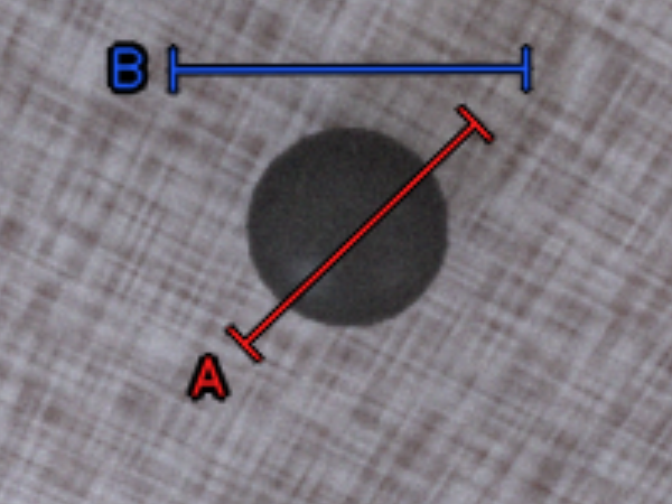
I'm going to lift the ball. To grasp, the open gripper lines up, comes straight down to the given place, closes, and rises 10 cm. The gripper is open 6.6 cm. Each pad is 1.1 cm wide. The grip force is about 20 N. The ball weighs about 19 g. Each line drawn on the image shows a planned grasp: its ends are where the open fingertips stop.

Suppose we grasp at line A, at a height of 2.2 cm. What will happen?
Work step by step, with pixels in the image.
Open fingertips: (244, 344) and (475, 123)
Way in: clear.
The fingers overlap it by 1.7 cm from their tips.
Width at the pads: 3.8 cm
Once gripped, the pads press on it about 10° from head-on.
Weight: about 19 g
Center of mass: (349, 227), 0.2 cm horizontally from the middle of where it's gripped
The pads can hold that.
Answer: It's held firmly, and lifts cleanly.
